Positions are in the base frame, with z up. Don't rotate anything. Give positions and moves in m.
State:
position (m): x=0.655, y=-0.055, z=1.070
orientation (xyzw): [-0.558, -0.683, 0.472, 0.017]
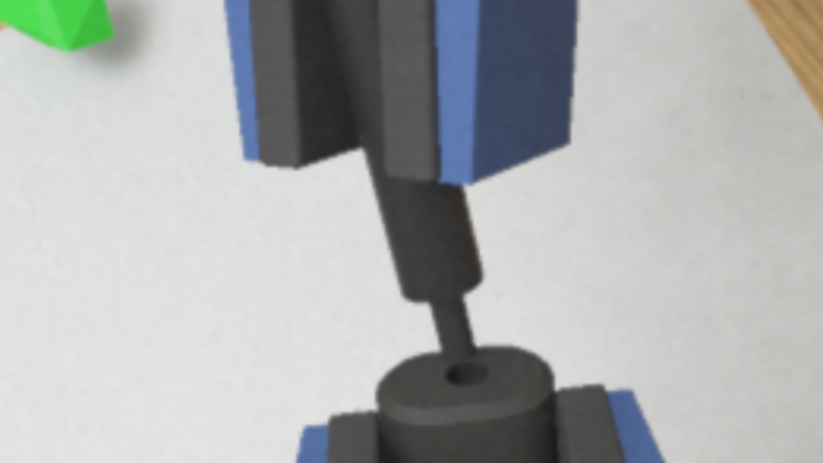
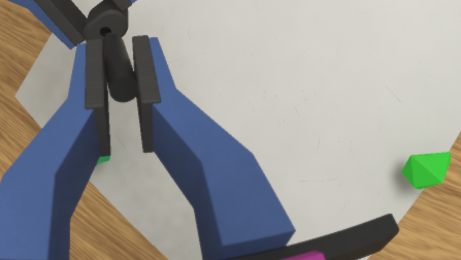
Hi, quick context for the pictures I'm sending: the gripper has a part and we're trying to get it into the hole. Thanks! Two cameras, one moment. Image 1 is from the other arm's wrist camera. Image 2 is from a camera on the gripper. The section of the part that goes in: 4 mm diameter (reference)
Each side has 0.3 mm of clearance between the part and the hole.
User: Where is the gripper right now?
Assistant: x=0.655, y=-0.055, z=1.070
